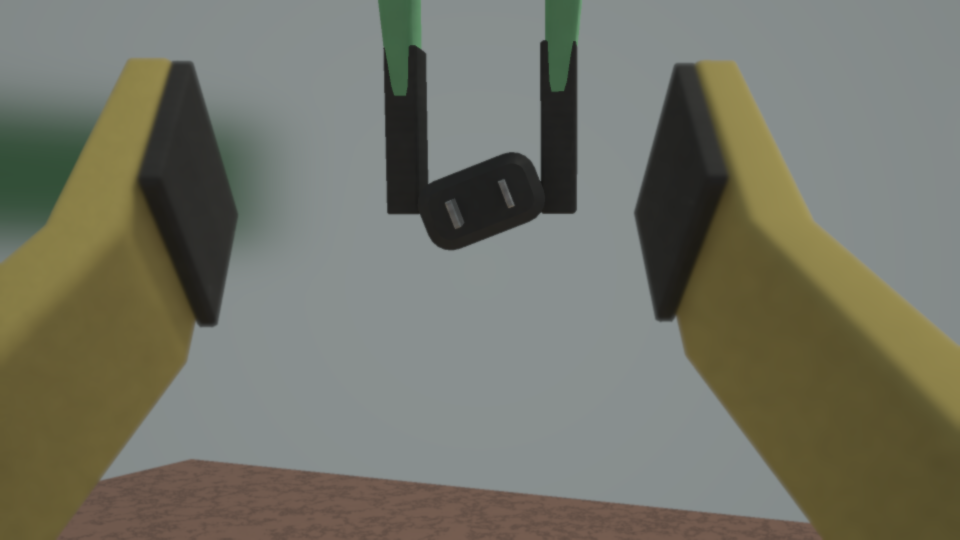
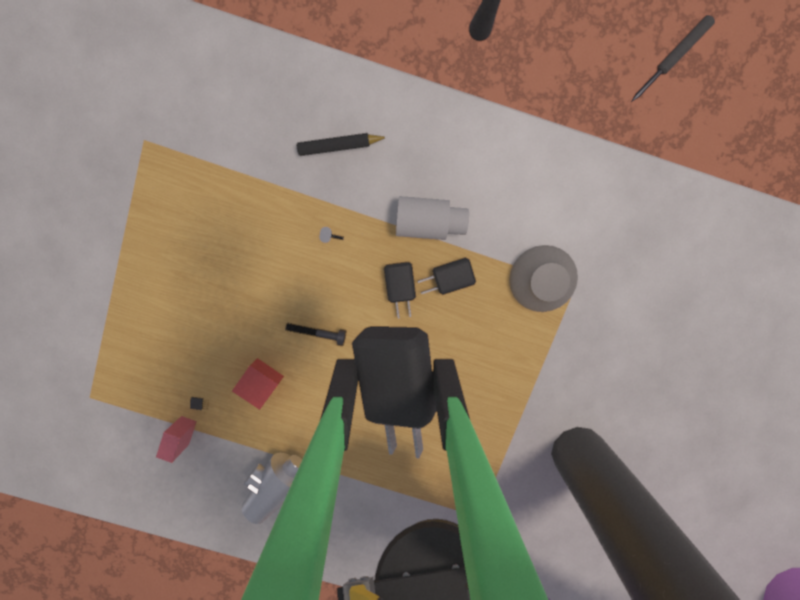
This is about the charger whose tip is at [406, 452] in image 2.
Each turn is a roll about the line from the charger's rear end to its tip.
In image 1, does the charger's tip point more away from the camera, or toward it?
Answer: Toward

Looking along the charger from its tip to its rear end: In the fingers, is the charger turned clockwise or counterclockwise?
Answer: Counterclockwise
